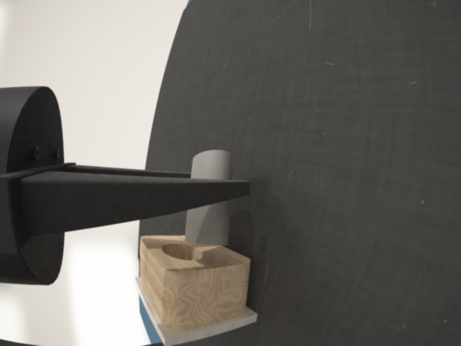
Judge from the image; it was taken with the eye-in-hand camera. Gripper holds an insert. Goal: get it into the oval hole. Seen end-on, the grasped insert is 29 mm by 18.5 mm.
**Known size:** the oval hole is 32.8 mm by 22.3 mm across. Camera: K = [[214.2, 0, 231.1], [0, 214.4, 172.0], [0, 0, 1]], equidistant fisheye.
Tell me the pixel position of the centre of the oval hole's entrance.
(181, 251)
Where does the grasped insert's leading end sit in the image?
(205, 243)
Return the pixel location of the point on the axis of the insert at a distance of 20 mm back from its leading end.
(208, 202)
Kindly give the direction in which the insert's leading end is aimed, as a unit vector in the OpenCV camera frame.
[-0.06, 0.96, -0.28]
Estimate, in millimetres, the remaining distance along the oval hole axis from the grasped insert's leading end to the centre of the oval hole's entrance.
10.3 mm
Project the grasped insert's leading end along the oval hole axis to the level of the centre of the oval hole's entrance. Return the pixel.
(204, 262)
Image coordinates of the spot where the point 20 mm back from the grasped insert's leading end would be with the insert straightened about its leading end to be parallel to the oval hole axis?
(208, 202)
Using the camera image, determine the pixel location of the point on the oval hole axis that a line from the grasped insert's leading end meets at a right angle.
(182, 233)
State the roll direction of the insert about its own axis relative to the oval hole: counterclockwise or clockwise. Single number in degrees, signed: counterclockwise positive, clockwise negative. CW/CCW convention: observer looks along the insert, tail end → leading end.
-2
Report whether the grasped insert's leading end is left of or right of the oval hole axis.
right
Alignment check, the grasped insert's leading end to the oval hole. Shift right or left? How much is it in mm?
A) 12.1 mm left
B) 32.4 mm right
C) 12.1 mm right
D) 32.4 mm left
A
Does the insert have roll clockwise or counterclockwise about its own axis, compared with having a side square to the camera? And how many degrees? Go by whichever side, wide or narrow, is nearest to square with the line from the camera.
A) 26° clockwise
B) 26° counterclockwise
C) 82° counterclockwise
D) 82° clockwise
B
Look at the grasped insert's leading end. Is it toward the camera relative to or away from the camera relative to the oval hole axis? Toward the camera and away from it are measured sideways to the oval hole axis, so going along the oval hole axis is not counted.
toward
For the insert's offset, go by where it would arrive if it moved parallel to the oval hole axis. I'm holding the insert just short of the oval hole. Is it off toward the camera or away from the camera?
It's off toward the camera.
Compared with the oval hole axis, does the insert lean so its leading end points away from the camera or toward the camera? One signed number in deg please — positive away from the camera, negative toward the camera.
-11
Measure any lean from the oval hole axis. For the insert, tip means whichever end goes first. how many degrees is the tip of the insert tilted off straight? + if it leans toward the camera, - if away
+11°
